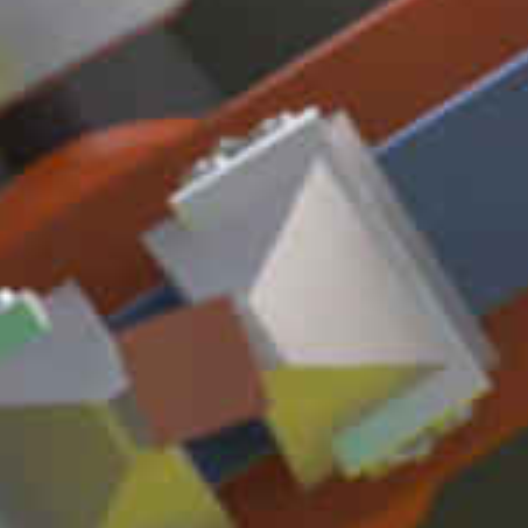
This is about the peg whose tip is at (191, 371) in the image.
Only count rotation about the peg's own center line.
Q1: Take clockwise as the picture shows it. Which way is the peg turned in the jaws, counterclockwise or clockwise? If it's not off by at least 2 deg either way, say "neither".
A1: clockwise
